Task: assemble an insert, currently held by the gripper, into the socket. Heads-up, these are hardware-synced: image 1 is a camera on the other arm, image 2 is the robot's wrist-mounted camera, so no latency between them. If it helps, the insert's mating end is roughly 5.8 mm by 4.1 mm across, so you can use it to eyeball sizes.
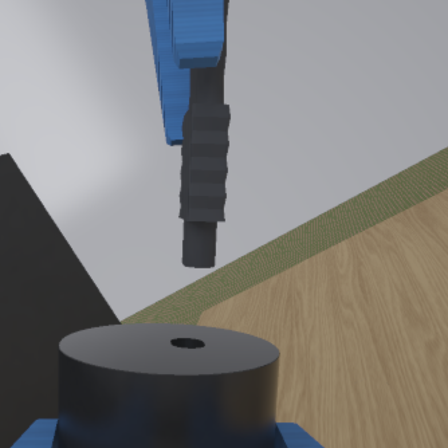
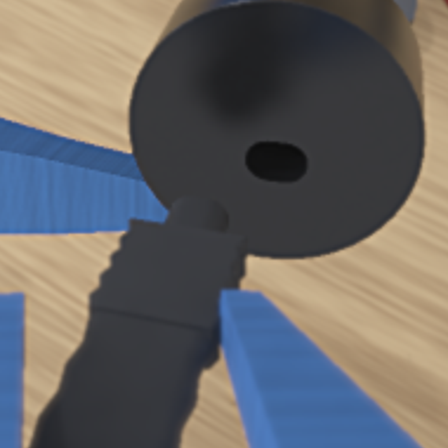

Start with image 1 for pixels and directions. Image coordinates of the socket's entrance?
x=187, y=343
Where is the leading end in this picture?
x=198, y=265
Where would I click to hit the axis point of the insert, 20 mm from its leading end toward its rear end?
x=205, y=102
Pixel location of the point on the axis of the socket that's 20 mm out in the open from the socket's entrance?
x=193, y=201
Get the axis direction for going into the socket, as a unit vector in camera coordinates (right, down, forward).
[-0.02, 0.99, 0.15]
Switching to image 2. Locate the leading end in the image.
x=200, y=214
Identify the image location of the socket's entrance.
x=276, y=162
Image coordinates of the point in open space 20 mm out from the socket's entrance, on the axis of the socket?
x=250, y=271
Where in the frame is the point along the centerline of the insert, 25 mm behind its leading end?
x=128, y=386
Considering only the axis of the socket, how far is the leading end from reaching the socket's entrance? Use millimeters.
11.7 mm
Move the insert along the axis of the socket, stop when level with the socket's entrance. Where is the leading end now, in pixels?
x=219, y=157
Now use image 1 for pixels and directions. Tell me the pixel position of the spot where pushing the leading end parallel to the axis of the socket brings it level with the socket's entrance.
x=194, y=353
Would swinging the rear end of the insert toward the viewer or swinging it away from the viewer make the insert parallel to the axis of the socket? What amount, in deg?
away, 2 degrees
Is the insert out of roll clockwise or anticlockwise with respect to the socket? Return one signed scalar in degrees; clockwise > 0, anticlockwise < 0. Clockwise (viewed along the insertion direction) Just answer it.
0
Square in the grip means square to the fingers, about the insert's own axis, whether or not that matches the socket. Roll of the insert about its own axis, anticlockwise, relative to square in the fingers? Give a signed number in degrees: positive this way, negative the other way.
2
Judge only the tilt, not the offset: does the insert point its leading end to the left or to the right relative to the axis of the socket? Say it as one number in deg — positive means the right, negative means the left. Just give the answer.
0
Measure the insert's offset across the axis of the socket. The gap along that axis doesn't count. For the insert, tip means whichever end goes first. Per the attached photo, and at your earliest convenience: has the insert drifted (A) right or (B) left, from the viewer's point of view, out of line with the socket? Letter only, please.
A
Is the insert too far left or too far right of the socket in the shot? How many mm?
Right, 1.0 mm
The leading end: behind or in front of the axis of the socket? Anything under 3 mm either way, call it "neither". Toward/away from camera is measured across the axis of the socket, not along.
in front
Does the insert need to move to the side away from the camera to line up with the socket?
Yes
